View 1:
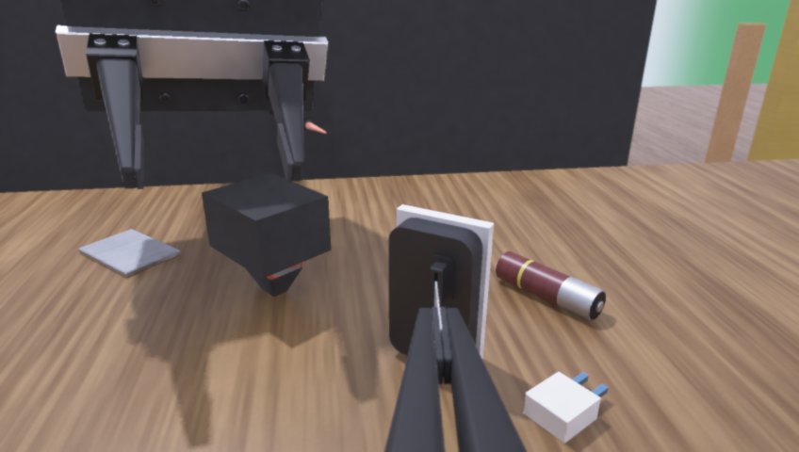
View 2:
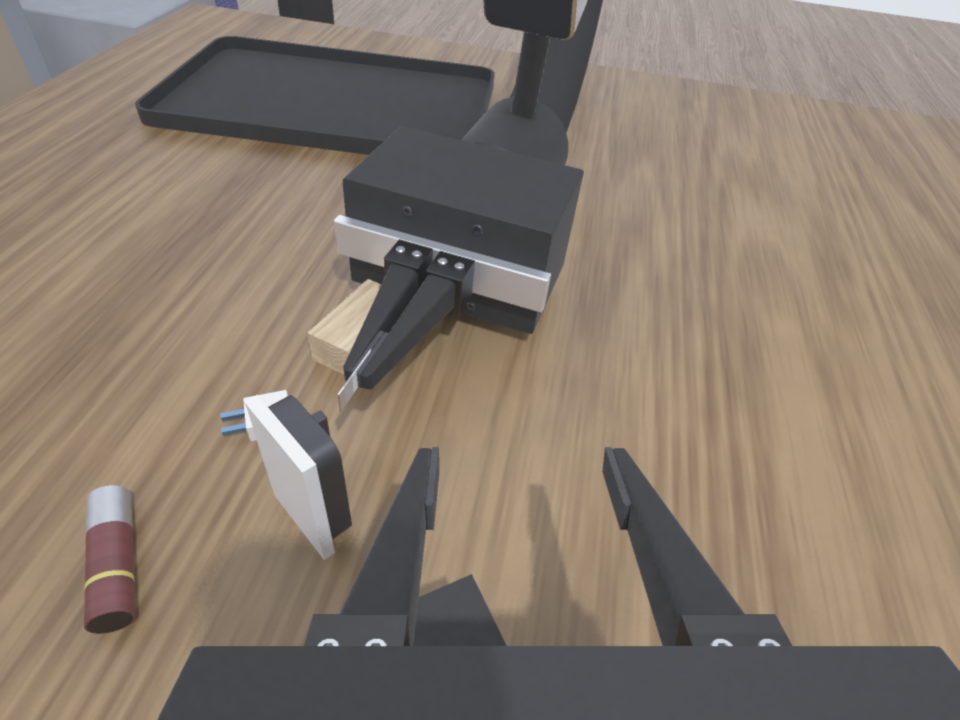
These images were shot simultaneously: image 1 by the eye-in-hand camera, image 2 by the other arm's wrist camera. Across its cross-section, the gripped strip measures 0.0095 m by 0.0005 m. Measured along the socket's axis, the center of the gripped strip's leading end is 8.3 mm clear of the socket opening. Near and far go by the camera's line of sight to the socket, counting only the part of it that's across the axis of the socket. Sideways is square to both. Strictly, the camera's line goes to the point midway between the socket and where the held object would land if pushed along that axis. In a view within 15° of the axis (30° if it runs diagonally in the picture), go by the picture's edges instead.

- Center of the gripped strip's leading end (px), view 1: (435, 294)
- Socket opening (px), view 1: (435, 286)
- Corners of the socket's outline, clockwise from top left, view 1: (434, 273), (437, 274), (436, 299), (433, 298)
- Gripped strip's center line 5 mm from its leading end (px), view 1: (436, 302)
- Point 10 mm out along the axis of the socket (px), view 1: (422, 300)
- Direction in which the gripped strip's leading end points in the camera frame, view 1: [0.00, -0.43, 0.90]
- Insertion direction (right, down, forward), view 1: [0.46, -0.37, 0.81]
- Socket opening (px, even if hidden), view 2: (326, 425)
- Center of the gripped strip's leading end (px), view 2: (339, 403)
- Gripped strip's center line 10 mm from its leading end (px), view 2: (352, 384)
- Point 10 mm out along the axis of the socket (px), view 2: (349, 411)
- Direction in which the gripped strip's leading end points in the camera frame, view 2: [-0.34, 0.65, -0.68]
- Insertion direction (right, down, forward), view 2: [-0.73, 0.45, -0.51]
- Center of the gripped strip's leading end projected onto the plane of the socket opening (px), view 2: (319, 414)
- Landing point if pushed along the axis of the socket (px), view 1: (445, 282)
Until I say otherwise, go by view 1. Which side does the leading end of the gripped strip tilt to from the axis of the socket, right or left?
Left
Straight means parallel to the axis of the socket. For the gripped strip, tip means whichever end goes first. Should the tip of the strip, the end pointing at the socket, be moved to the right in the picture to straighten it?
Yes
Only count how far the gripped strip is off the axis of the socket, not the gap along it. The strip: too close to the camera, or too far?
Too close
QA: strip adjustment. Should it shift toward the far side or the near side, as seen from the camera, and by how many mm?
Far side, 4.1 mm
